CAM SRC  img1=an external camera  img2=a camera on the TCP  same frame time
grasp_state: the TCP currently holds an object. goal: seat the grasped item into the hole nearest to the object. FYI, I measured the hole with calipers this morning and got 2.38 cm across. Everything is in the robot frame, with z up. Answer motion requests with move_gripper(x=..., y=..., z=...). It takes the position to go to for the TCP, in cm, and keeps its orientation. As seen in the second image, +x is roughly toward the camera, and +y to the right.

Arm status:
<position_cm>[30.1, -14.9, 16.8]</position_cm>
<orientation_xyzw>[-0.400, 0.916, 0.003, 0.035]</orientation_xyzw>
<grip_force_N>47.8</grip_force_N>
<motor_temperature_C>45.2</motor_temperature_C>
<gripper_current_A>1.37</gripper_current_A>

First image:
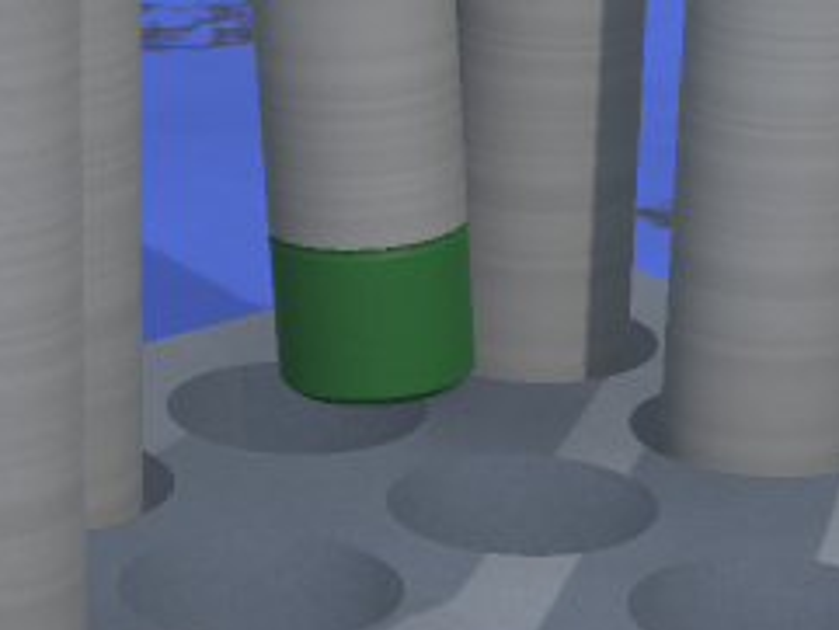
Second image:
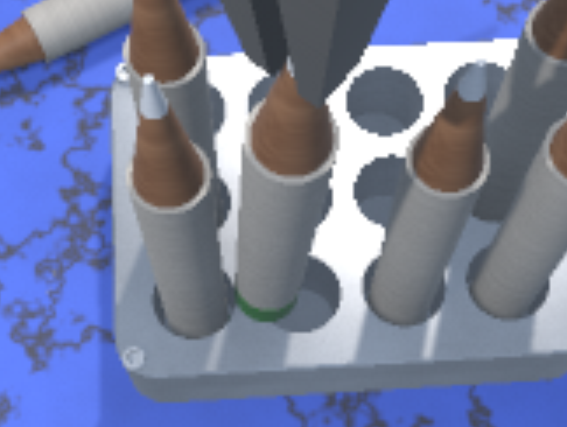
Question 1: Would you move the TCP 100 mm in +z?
move_gripper(x=30.1, y=-14.9, z=26.8)
